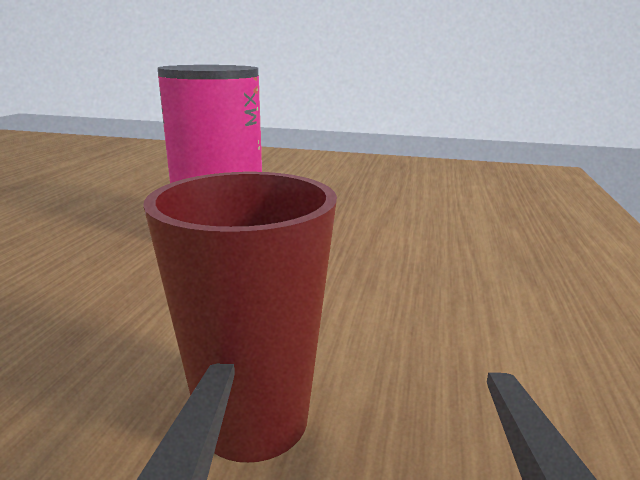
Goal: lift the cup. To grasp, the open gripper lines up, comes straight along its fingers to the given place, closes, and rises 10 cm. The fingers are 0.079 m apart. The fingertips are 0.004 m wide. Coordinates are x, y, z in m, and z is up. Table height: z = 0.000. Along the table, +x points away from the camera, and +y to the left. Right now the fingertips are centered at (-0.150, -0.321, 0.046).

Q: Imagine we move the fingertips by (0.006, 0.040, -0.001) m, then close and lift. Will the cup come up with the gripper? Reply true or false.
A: false
